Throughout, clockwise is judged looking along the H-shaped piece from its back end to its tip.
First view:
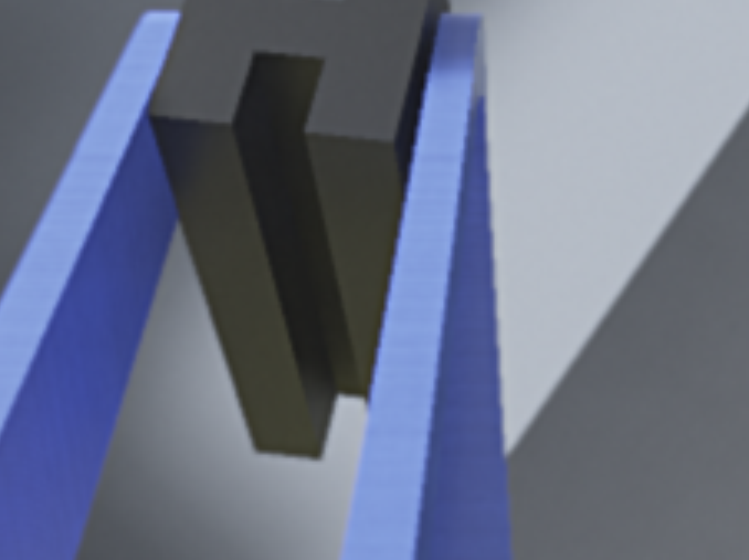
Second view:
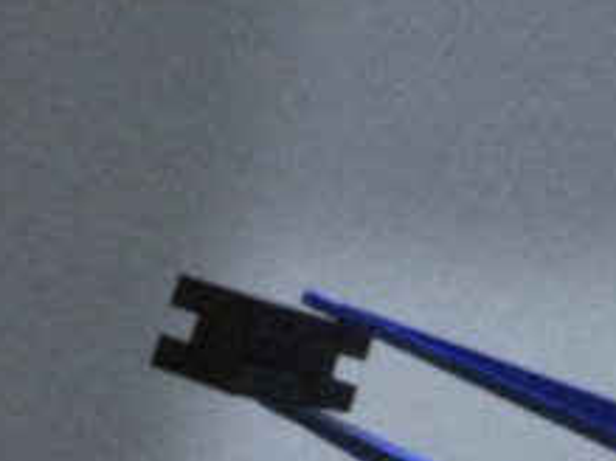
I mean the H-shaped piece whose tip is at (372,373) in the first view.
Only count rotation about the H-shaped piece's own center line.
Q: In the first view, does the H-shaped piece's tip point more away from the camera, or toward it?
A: away
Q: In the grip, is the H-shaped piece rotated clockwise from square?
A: yes
